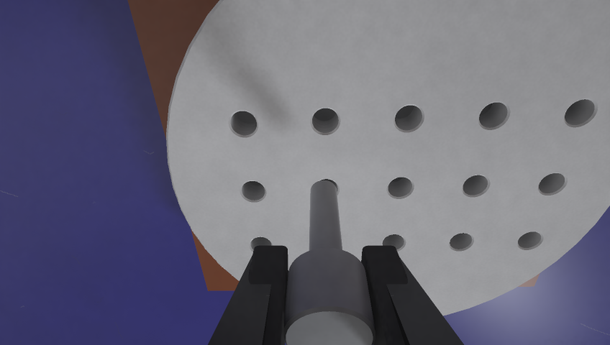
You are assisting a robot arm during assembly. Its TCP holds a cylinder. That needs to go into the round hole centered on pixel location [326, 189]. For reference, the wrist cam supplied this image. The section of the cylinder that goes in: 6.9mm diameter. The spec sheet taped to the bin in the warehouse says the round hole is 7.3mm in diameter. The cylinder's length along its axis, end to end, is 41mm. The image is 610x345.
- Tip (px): (323, 191)
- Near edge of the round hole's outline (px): (325, 179)
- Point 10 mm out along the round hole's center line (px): (327, 209)
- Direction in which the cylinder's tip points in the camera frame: [0.03, -0.51, 0.86]
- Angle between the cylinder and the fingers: 7 degrees
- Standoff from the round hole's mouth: 13.0 mm
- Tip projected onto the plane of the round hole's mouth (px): (322, 166)
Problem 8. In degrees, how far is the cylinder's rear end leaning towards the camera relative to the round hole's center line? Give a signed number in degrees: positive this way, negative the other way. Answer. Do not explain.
0
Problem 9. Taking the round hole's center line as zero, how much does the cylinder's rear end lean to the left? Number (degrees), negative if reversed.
1
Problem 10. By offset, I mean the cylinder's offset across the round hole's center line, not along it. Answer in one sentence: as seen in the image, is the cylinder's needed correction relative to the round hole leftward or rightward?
Its needed correction is rightward.
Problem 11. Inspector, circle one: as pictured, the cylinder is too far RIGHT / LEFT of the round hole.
Left
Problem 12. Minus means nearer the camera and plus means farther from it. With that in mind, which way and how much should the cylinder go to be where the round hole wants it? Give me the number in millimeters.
+8.4 mm
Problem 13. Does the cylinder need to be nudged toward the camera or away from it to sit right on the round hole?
Away from it
